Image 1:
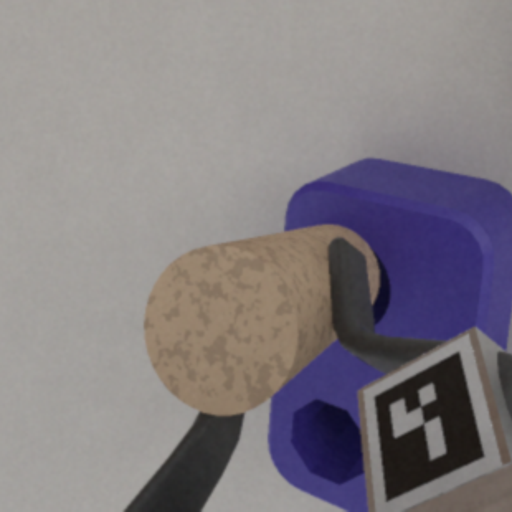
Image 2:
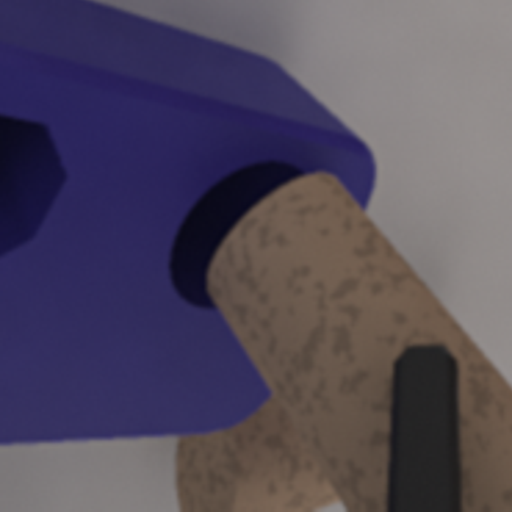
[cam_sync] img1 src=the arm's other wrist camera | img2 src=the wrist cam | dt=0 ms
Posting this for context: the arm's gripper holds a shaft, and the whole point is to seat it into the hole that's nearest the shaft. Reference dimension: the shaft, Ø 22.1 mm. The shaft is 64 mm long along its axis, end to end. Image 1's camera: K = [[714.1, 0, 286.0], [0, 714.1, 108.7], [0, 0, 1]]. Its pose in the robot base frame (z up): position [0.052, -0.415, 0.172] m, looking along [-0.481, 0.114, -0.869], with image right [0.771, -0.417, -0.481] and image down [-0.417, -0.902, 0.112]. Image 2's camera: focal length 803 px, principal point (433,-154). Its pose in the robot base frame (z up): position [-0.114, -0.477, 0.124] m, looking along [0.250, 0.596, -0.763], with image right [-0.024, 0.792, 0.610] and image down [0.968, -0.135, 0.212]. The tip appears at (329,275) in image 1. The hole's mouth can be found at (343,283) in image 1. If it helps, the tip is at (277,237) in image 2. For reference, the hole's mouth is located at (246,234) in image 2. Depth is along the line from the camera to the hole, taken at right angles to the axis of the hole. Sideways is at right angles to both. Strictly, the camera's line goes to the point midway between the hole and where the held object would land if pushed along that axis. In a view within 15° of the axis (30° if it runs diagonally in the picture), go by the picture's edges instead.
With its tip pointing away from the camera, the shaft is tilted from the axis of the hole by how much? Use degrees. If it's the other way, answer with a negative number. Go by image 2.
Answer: -17
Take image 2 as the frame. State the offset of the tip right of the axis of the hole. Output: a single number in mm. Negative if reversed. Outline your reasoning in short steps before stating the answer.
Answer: Tip at (277,237), hole at (246,234)
Gap along the axis ≈ 3.4 mm
Pushed straight in, it lands at (267,223)
Its miss has a component of 23.3 px right
Scale that way ≈ 7.67 px/mm
Offset = 23.3 / 7.67 = 3.0 mm
So: 3.0
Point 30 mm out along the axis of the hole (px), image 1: (276,336)
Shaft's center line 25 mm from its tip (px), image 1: (297,290)
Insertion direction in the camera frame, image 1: [0.48, -0.11, 0.87]
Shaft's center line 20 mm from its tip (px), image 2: (364,354)
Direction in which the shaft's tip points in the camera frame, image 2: [-0.66, -0.46, 0.59]
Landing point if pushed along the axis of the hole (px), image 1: (335,270)
